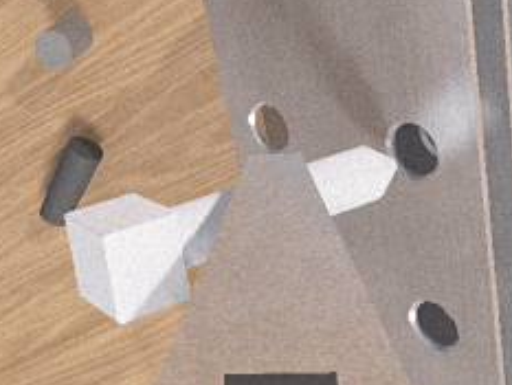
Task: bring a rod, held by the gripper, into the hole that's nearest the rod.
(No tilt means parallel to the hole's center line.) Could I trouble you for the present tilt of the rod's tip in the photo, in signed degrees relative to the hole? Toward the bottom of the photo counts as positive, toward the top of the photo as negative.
+9.4°

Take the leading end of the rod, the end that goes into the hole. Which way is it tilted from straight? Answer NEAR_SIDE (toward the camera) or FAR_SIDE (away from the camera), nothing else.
NEAR_SIDE

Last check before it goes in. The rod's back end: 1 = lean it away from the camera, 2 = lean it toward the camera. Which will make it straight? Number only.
2

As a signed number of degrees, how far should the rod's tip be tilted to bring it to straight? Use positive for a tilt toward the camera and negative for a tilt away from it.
-2.8°

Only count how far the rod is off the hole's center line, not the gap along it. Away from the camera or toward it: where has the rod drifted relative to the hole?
Away from it

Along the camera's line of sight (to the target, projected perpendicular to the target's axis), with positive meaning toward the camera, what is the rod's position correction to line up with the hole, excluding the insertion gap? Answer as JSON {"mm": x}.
{"mm": 5.0}
